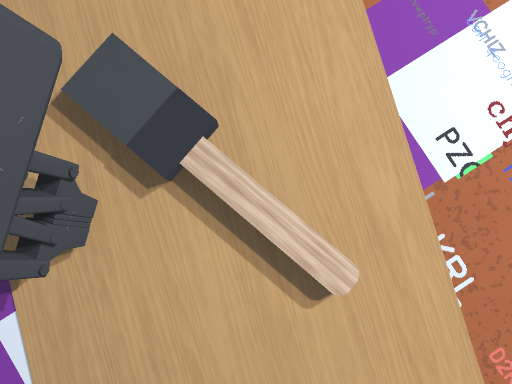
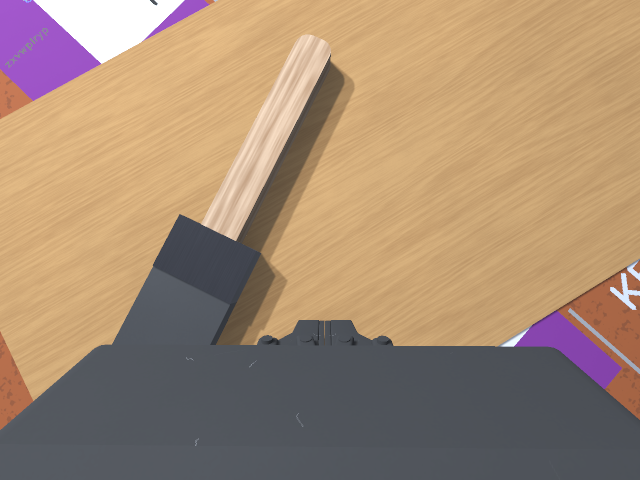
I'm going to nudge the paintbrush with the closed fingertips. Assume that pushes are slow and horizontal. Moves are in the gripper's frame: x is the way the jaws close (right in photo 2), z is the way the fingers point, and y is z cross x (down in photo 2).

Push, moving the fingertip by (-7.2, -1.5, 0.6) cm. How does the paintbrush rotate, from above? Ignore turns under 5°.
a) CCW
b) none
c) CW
c
